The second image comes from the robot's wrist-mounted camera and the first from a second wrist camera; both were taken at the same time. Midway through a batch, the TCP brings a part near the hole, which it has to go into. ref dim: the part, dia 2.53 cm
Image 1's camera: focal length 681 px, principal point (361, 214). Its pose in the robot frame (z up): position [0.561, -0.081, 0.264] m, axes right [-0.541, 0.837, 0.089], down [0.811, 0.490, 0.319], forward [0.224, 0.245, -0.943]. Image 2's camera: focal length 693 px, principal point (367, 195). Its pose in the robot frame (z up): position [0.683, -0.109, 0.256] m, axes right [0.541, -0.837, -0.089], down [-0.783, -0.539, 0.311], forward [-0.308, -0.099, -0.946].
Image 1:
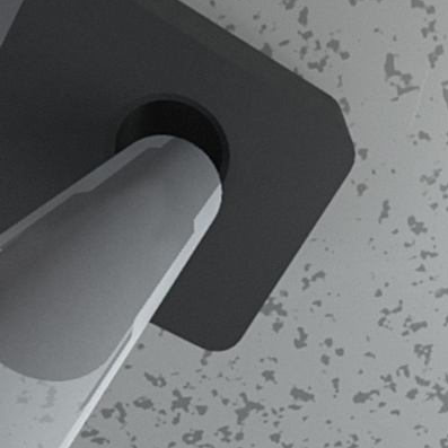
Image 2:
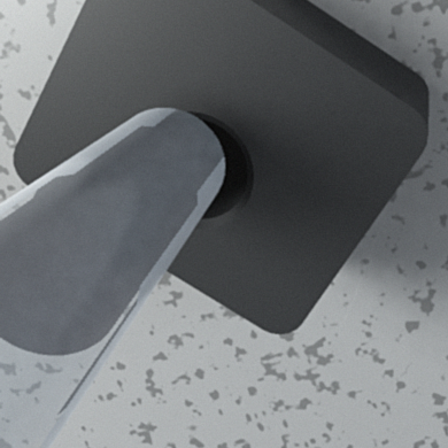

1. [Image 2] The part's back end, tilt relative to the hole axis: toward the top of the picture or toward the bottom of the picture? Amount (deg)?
0°
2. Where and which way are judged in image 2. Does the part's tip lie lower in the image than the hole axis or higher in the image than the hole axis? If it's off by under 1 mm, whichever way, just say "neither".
higher
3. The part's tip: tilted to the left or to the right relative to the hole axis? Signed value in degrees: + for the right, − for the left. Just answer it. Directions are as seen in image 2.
-5
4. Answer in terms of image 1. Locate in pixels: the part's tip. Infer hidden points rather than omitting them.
(167, 188)
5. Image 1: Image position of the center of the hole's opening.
(167, 154)
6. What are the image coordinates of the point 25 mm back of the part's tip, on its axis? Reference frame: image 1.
(133, 223)
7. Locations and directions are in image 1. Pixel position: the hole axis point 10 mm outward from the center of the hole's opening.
(159, 164)
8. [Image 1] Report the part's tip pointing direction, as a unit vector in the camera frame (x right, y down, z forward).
[0.00, -0.32, 0.95]
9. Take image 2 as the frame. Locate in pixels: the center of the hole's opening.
(193, 172)
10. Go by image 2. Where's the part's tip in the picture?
(170, 161)
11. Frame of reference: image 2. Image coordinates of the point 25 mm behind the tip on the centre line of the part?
(135, 196)
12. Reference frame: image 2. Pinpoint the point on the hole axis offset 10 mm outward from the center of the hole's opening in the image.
(179, 184)
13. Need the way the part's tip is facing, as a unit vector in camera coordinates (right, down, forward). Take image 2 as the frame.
[0.00, -0.32, 0.95]
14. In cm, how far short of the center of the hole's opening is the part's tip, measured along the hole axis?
1.1 cm
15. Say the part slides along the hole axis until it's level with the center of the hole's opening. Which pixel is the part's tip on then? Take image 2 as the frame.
(186, 150)
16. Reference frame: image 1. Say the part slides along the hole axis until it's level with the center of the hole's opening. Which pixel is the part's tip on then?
(175, 175)
